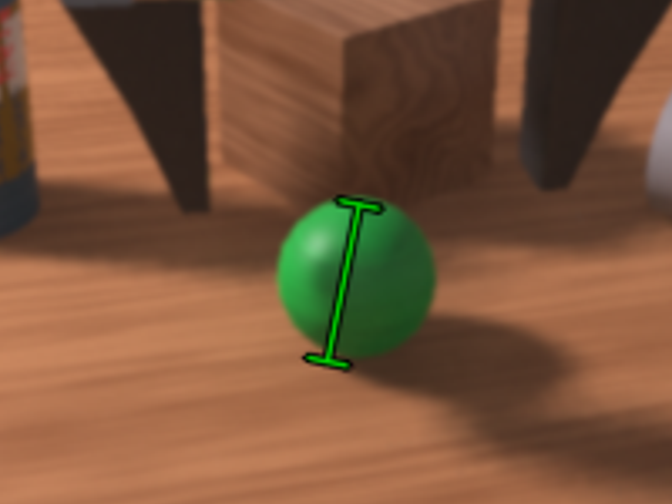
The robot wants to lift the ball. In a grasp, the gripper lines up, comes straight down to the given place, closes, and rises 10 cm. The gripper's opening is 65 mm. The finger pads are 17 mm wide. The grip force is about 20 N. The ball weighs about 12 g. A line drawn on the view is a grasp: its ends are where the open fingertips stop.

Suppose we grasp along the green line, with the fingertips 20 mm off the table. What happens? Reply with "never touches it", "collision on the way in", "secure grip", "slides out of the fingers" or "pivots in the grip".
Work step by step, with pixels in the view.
Open fingertips: [327, 361] and [359, 204]
Way in: clear.
The fingers overlap it by 14 mm from their tips.
Width at the pads: 33 mm
Once gripped, the pads press on it about 10° from head-on.
Weight: about 12 g
Center of mass: [356, 277], 2 mm horizontally from the middle of where it's gripped
The pads can hold that.
Answer: secure grip
